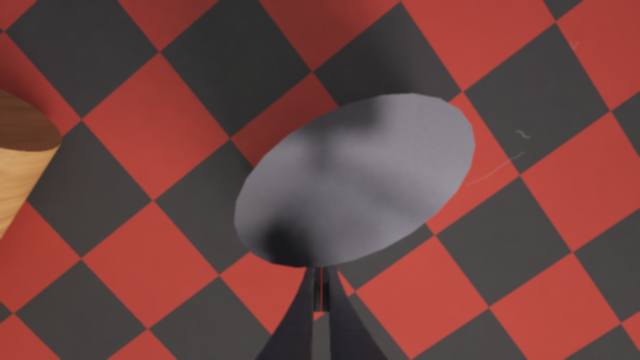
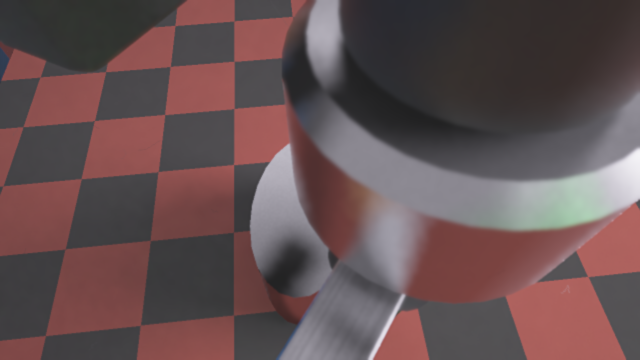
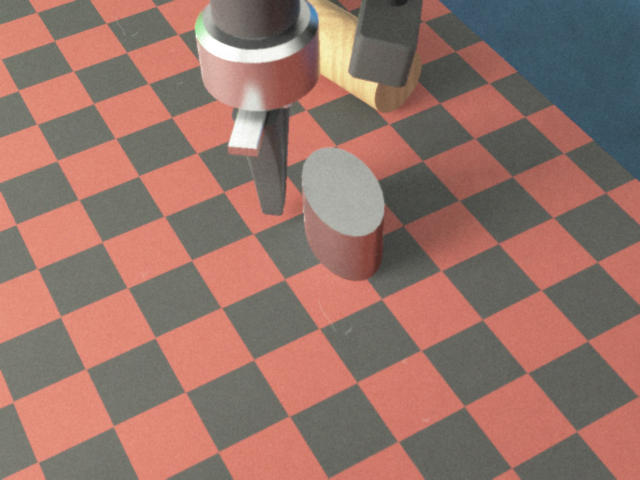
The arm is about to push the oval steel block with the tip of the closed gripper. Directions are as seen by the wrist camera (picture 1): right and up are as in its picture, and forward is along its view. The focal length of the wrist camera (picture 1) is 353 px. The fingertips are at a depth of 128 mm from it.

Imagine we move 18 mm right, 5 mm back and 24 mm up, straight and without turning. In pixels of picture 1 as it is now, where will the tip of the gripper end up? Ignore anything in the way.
[372, 210]

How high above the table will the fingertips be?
8 mm

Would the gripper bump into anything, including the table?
Yes

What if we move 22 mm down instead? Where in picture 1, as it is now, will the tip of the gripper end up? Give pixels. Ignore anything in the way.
[321, 337]
